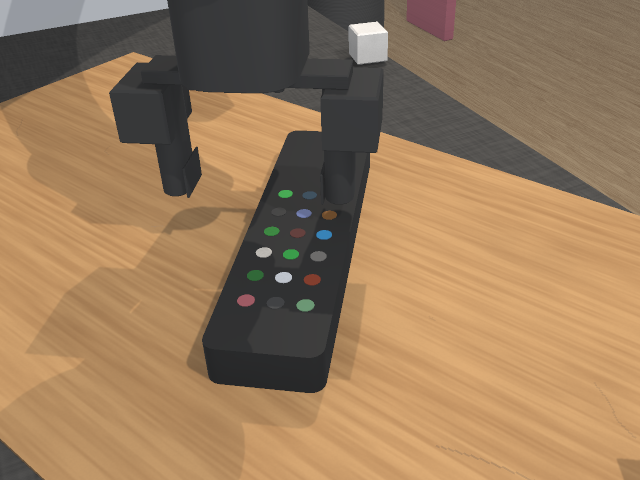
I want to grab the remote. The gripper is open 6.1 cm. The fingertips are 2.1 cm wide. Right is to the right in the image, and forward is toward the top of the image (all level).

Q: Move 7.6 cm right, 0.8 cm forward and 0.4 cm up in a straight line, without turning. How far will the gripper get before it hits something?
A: All the way
